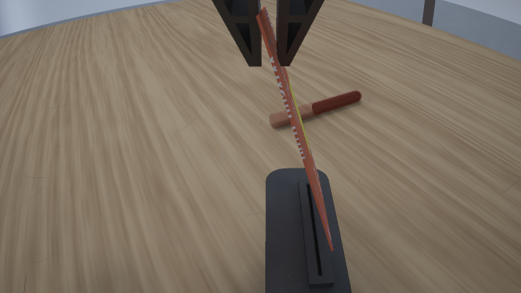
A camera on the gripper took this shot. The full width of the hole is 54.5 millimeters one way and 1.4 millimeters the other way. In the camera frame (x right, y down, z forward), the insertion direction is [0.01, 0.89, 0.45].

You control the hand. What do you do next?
Tilt the grasped component's rear end 19 degrees right and 6 degrees towards the camera, pivoting on its bottom. Shift the grasped component 3.6 mm left and 1.8 mm towards the camera. Then guide it straight in.

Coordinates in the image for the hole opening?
x=313, y=224

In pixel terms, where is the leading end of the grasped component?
x=324, y=208

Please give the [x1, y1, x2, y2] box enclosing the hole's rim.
[307, 184, 322, 272]

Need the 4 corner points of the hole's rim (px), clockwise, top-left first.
x=307, y=184, x=309, y=184, x=322, y=272, x=318, y=272

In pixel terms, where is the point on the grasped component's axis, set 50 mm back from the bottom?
x=292, y=103

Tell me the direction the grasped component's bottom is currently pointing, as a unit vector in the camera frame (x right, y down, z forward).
[0.30, 0.91, 0.28]

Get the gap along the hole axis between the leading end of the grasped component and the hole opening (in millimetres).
9.1 mm

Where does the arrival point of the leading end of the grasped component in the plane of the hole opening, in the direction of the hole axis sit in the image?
x=322, y=221

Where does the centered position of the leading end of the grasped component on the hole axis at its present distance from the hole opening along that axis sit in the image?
x=315, y=210

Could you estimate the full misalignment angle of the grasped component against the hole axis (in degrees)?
20 degrees
